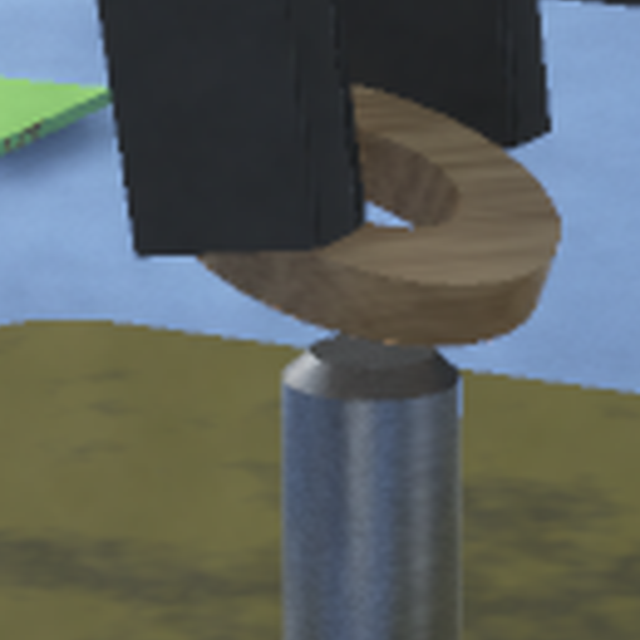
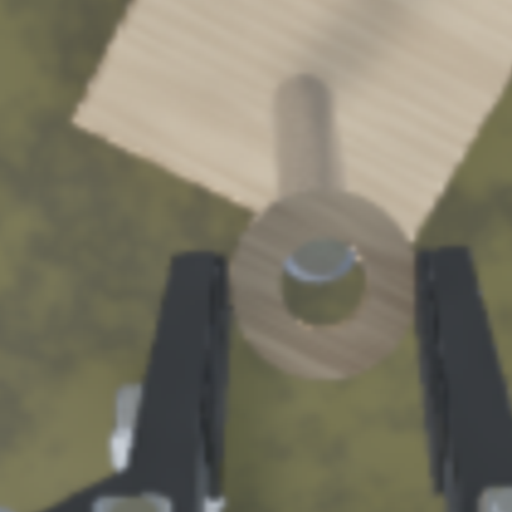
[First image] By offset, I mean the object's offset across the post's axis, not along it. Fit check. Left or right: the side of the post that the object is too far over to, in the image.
Left
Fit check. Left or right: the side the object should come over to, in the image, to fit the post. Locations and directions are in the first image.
Right
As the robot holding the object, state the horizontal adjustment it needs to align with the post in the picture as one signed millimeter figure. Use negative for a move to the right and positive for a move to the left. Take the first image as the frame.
-1.4 mm
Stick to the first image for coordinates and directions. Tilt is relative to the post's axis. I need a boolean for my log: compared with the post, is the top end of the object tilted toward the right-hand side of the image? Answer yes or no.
yes
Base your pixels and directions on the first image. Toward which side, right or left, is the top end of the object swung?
right
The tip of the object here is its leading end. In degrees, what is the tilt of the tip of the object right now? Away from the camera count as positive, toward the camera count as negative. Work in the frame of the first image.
+13°
